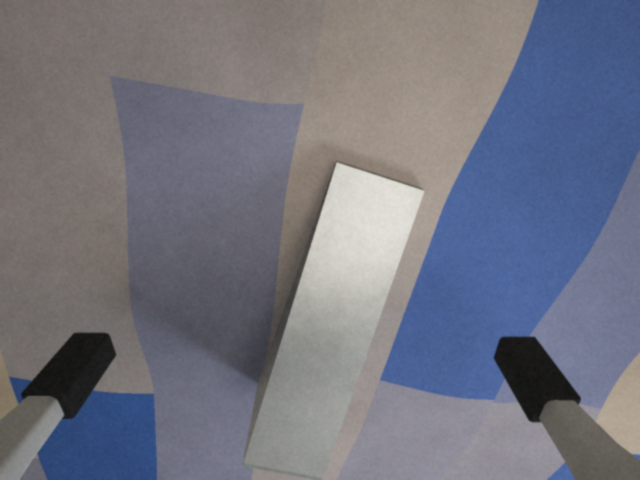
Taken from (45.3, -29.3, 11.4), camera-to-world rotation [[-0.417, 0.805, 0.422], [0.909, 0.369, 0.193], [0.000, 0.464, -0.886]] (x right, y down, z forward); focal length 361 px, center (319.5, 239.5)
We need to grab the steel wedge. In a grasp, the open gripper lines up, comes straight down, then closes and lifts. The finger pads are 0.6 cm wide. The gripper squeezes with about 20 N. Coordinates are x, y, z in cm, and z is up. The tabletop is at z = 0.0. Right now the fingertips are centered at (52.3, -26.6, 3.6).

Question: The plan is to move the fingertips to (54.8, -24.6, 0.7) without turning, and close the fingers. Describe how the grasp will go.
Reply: It's held firmly, and lifts cleanly.
